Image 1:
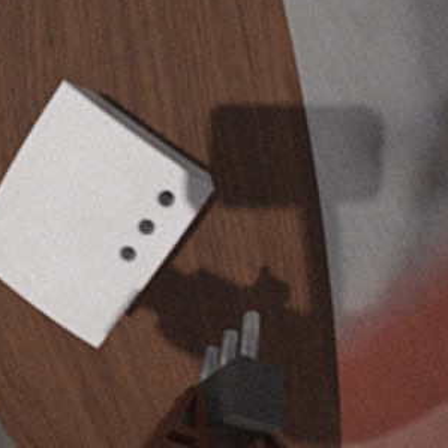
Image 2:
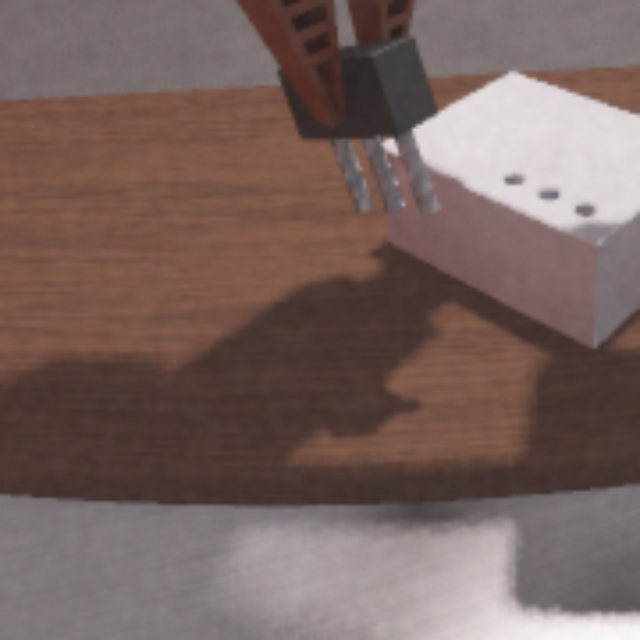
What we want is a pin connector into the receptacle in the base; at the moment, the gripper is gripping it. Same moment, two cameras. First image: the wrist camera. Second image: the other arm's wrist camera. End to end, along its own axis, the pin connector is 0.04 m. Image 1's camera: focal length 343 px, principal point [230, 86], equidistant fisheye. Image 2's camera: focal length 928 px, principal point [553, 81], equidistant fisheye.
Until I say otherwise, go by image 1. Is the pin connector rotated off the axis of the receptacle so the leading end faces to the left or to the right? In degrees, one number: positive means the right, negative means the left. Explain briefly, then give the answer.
Leading end at [231, 334]
30 mm back along its center line: [219, 411]
If it were straight, that would be at [243, 394]
The difference has a component of 20.9 px to the left
At about 3.91 px/mm, that's 20.9 / 3.91 = 5.3 mm
Its back end leans asin(5.3 / 30) = 10° that way, so its leading end points to the right
Answer: 10
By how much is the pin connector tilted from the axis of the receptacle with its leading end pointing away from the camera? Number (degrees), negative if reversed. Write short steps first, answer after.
Leading end at [231, 334]
30 mm back along its center line: [219, 411]
If it were straight, that would be at [243, 394]
The difference has a component of 21.4 px further from the camera
At about 2.39 px/mm, that's 21.4 / 2.39 = 9.0 mm
Its back end leans asin(9.0 / 30) = 17° that way, so its leading end points nearer to the camera
Answer: -17
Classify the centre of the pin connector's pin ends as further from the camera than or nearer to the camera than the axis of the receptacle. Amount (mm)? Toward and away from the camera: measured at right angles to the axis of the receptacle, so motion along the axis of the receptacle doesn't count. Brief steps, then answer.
Image 1: leading end at [231, 334], receptacle at [146, 227]
Image 2: leading end at [396, 209], receptacle at [549, 193]
Let g be the gap along the axis, d the offset away from image 1's camera, and s the offset to the right in image 1
s ≈ 28.4 mm
In image 1 it looks 22.4 mm out along the axis: 0.32 g + 0.87 d - 0.36 s = 22.4
In image 2 it looks -4.0 mm out along the axis: 0.83 g + 0.07 d - 0.55 s = -4.0
Solving: g = 11.2 mm, d = 33.4 mm
Answer: further, 33.4 mm
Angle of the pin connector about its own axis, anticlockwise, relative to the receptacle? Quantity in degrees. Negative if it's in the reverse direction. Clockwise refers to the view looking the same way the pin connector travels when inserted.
3
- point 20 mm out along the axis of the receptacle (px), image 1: [136, 248]
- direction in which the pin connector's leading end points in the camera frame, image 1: [0.10, -0.17, 0.98]
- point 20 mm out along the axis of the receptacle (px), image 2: [548, 127]
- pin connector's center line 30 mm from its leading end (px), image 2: [355, 93]
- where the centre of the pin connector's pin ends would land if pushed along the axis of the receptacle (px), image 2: [400, 246]
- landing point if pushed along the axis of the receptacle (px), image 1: [227, 317]
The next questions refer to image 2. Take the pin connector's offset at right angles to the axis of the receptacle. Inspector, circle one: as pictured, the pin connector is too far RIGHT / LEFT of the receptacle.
Left
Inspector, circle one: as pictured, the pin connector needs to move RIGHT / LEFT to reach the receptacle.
Right
